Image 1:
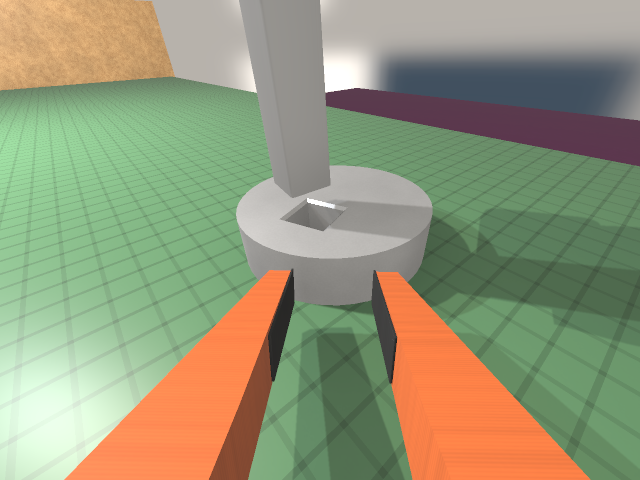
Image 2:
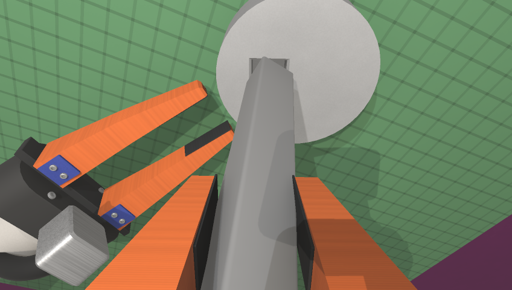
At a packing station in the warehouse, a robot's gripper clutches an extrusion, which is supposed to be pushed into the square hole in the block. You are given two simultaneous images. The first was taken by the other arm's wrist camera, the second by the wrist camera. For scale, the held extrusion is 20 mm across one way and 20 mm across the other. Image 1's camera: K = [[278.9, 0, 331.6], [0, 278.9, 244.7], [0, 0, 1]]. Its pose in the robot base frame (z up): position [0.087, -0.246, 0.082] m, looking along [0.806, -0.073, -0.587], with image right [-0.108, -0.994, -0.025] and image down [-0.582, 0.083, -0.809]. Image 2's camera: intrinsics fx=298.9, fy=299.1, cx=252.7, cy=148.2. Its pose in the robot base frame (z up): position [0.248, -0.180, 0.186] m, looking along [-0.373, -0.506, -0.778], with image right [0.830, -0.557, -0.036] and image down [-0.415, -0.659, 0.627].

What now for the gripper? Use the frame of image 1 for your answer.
Tilt the extrusion's rear end 3° away from the viewer, pivoting on its tip. Twist it 29° anticlockwise, as seen from its rear end. Shift the extrusion 4.7 mm to the right and 3.4 mm toward the viewer. Then push it straight in.

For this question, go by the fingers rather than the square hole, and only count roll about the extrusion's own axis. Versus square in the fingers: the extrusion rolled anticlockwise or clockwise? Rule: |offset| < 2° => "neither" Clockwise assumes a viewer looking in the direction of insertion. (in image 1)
clockwise
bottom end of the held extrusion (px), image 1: (302, 183)
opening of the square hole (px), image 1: (314, 213)
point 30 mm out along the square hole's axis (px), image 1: (310, 150)
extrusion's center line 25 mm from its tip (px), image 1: (294, 126)
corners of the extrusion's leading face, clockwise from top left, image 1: (273, 181), (310, 170), (331, 185), (292, 198)
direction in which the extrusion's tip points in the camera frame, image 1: [0.05, 0.78, 0.63]
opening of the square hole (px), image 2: (268, 77)
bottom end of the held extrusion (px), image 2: (269, 79)
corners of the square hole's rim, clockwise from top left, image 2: (251, 60), (287, 61), (284, 93), (251, 92)
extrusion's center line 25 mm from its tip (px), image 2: (266, 101)
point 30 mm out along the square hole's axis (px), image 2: (268, 102)
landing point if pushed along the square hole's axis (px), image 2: (269, 68)
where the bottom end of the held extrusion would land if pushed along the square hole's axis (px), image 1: (304, 210)

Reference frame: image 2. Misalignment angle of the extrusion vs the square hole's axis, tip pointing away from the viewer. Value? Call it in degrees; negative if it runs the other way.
0
